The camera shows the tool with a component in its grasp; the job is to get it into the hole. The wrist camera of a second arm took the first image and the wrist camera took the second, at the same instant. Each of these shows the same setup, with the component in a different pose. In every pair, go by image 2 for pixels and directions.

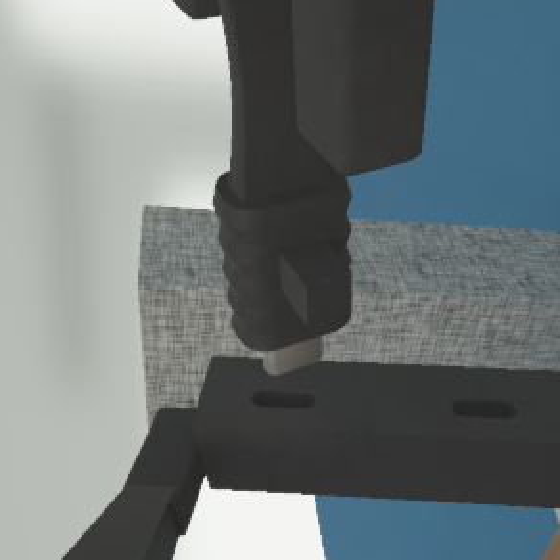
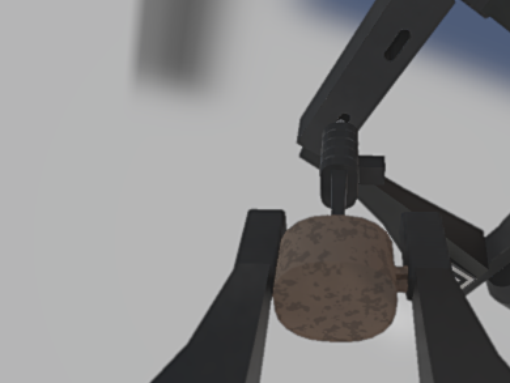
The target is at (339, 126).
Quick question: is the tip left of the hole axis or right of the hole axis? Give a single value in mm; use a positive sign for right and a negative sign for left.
0.5

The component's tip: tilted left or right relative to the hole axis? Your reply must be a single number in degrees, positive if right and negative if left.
0

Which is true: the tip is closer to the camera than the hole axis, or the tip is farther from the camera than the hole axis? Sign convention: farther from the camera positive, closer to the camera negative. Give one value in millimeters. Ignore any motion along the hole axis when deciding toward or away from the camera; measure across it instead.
-2.0

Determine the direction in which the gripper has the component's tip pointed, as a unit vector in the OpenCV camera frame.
[0.06, -0.68, 0.73]

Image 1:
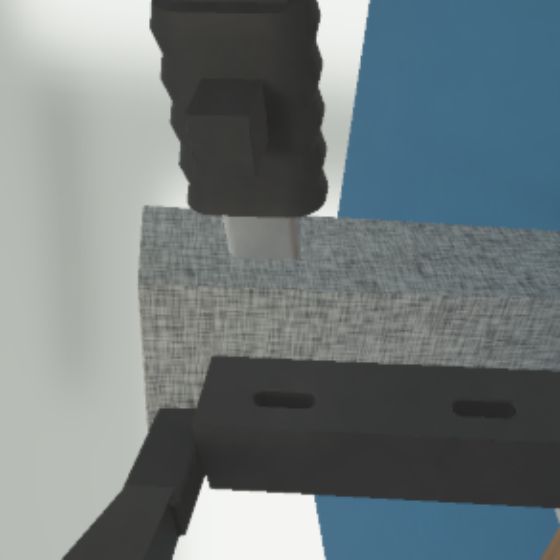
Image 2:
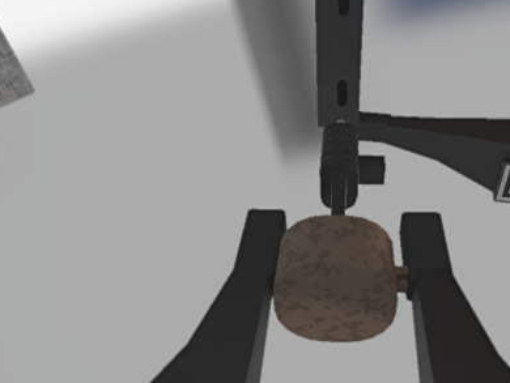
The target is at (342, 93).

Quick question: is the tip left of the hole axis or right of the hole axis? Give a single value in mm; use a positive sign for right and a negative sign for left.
0.0

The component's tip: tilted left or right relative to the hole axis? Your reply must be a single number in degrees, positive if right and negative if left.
0

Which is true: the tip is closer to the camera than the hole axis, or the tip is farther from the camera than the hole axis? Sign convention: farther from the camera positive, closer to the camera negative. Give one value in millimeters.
0.0

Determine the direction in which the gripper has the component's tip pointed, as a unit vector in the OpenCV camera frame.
[0.06, -0.68, 0.73]

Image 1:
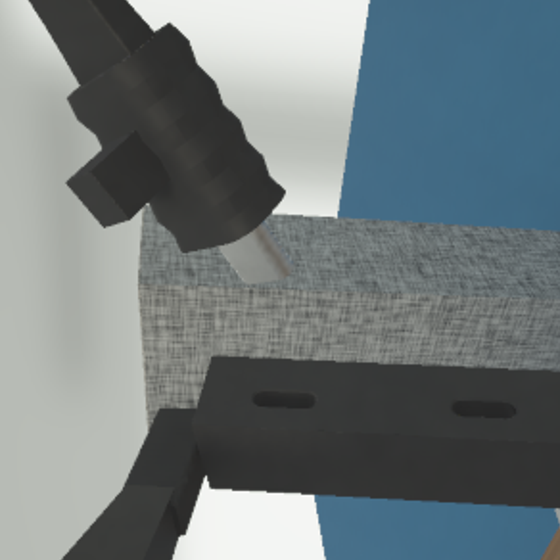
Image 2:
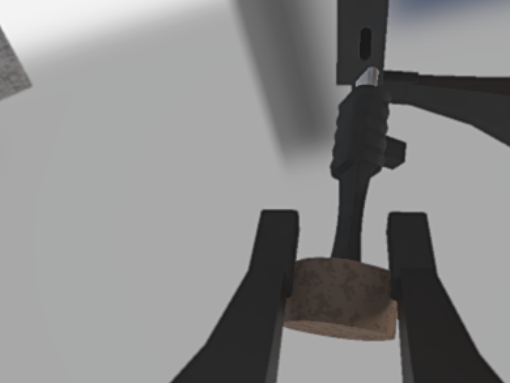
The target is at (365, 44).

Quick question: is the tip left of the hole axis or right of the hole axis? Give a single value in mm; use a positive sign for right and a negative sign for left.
0.0

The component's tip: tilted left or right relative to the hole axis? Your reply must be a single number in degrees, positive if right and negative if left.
8

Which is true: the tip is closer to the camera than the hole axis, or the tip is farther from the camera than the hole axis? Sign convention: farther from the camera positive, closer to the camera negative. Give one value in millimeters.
-0.1

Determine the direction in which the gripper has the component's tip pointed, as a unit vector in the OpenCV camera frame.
[0.14, -0.95, 0.29]

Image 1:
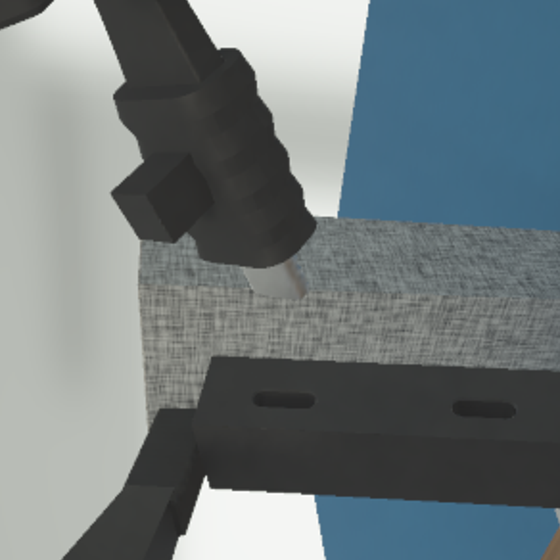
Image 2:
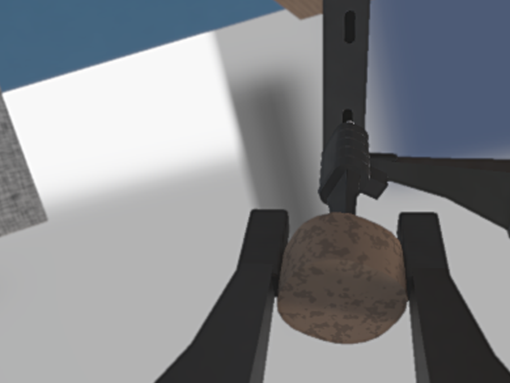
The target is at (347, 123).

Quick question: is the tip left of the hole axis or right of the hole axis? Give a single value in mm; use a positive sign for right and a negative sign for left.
-0.7

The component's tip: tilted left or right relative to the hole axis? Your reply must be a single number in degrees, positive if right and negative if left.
-1

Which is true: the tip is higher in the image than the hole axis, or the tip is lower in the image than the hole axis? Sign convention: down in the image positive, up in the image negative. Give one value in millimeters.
-1.3

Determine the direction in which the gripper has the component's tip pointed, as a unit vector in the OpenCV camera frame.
[0.06, -0.68, 0.73]

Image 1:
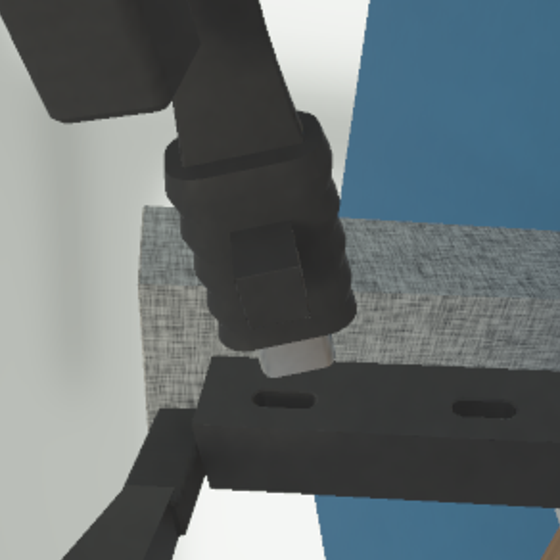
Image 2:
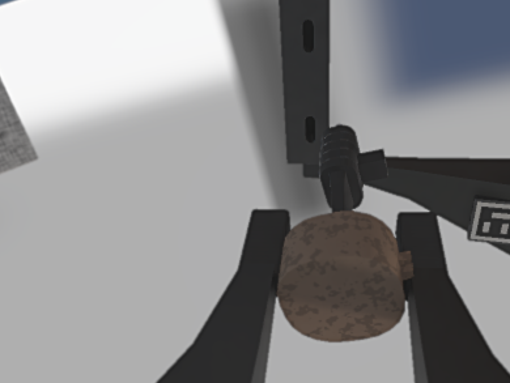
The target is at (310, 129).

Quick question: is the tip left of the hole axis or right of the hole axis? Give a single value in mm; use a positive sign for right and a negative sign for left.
10.2

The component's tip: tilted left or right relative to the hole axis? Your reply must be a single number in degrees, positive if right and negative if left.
-2

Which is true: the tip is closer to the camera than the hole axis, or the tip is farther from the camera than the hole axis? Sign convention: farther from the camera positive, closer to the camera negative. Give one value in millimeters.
-6.1

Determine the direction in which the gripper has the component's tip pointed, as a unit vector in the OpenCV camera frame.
[0.05, -0.65, 0.75]

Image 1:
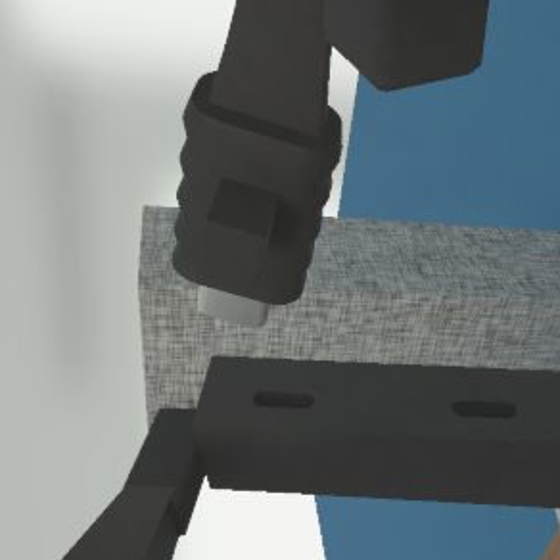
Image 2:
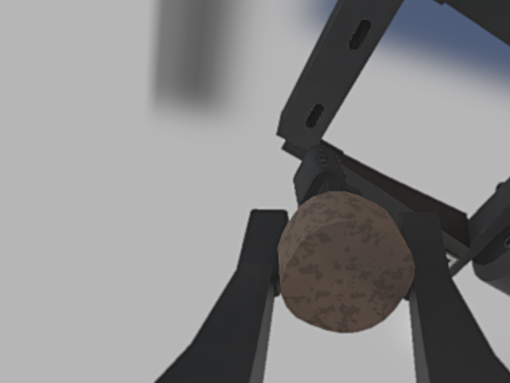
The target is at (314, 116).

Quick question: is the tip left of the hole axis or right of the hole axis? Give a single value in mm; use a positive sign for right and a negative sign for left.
1.1

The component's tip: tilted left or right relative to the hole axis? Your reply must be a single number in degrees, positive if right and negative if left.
-8

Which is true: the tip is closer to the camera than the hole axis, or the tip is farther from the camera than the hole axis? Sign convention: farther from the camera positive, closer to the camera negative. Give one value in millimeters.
5.5

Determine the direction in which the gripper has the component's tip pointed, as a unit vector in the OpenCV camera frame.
[-0.10, -0.49, 0.87]
